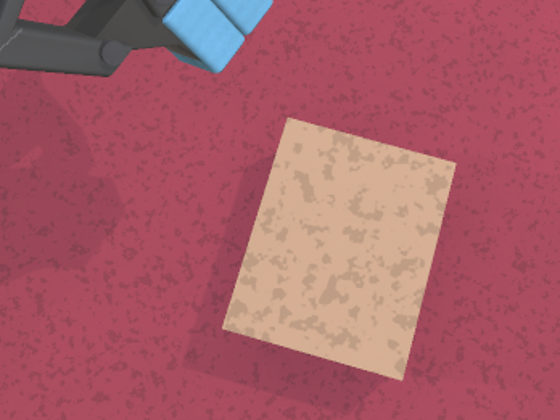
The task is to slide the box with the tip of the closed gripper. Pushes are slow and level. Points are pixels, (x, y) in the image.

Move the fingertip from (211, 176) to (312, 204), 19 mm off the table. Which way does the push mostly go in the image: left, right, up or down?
right

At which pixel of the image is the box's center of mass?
(341, 249)

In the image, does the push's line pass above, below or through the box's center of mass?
Above it

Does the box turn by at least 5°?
Yes
